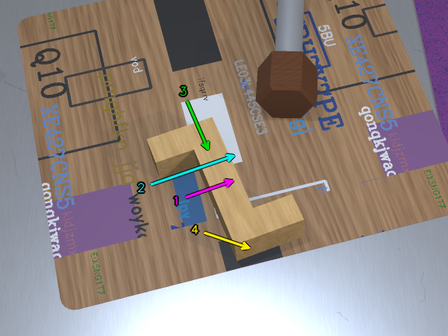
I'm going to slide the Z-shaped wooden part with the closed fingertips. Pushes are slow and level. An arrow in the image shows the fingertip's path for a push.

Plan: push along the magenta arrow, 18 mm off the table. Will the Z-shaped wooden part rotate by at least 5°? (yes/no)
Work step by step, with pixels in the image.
The push goes from (186, 197) to (232, 181).
In the image, it goes mostly right.
The center of mass is at (224, 187).
The push's line passes through the center of mass.
Pushing right, through the center of mass, slides it with almost no turn.
Answer: no
